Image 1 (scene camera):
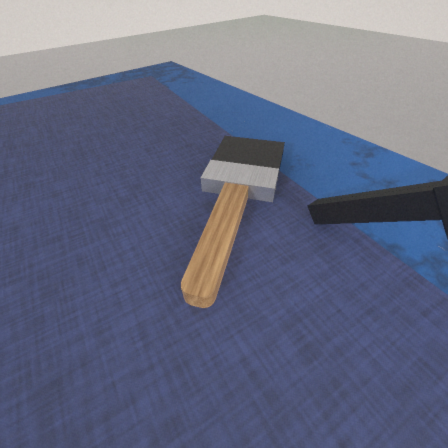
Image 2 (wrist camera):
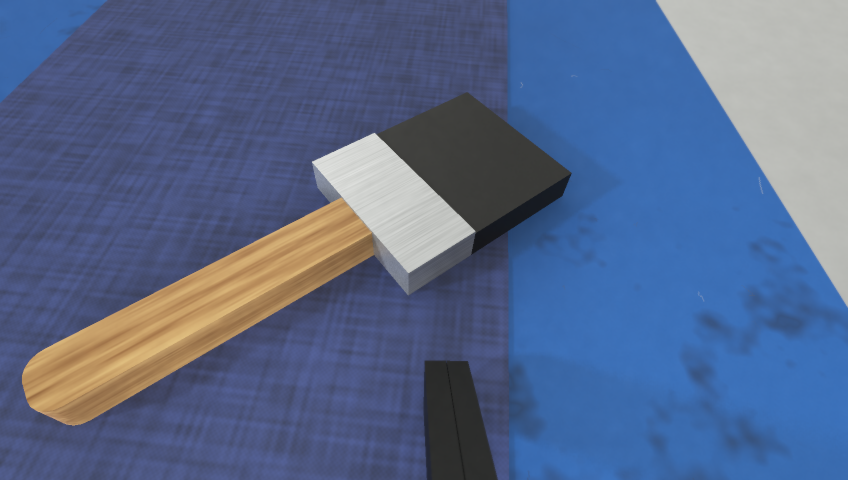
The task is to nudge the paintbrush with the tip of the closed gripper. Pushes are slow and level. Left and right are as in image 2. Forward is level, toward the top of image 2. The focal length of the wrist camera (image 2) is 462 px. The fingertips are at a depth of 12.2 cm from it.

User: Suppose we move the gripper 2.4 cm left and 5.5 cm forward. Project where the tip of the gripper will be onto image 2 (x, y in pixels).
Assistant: [368, 218]

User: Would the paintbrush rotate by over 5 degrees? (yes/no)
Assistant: no

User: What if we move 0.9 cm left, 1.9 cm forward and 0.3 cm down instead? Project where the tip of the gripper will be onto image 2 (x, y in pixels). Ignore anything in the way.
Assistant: [411, 320]

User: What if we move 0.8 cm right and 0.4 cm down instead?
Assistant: [471, 387]

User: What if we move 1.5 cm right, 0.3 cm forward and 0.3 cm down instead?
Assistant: [498, 378]

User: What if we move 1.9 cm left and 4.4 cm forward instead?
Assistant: [382, 246]

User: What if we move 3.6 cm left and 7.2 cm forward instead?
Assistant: [339, 181]
